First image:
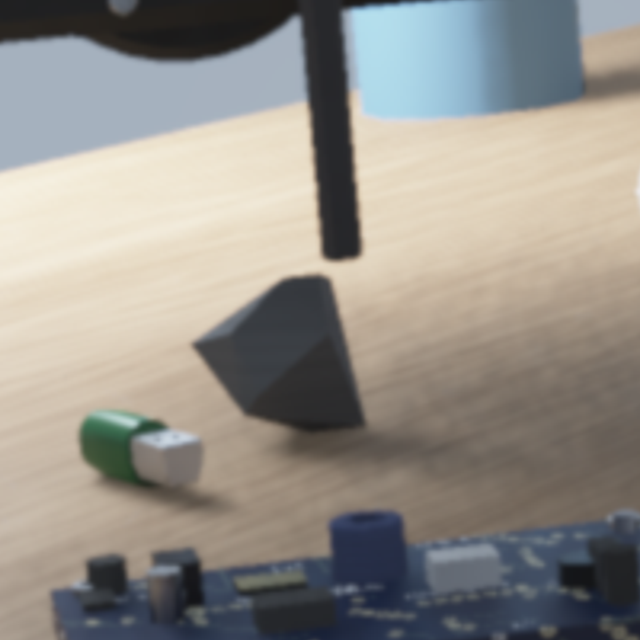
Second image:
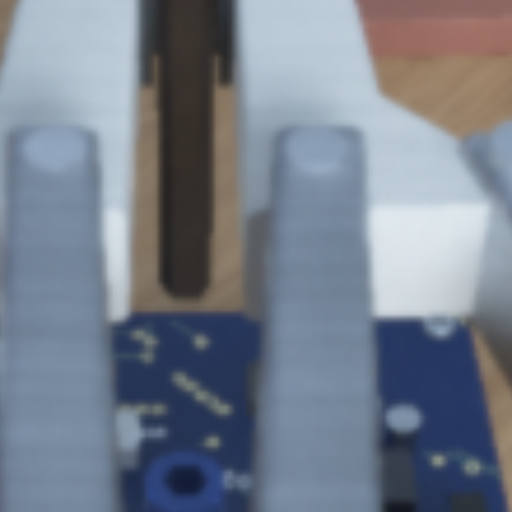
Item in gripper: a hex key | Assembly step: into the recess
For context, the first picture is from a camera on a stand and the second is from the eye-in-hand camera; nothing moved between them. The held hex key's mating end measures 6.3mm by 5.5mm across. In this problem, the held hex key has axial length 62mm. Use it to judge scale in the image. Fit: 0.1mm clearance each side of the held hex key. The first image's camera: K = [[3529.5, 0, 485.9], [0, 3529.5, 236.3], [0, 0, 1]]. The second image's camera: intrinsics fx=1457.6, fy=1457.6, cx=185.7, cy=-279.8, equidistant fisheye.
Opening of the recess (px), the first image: (365, 517)
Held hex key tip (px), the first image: (342, 259)
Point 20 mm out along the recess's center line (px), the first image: (354, 385)
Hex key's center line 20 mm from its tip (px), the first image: (330, 123)
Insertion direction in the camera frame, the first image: [0.08, 0.99, 0.15]
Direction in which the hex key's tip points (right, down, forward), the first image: [0.08, 0.99, 0.15]
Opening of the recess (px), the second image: (185, 479)
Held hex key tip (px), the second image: (185, 286)
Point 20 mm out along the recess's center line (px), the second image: (185, 387)
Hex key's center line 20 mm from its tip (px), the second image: (185, 161)
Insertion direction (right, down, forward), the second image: [0.00, 0.92, 0.38]
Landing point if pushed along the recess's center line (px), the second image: (185, 479)
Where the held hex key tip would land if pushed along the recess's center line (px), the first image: (365, 517)
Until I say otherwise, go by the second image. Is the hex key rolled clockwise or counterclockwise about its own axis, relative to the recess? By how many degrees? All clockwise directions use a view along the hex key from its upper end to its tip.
Can't tell exactly from this view: somewhere between 5° clockwise and 26° counterclockwise. A closer look or another angle would help.
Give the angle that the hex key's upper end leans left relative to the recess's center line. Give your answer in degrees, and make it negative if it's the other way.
0
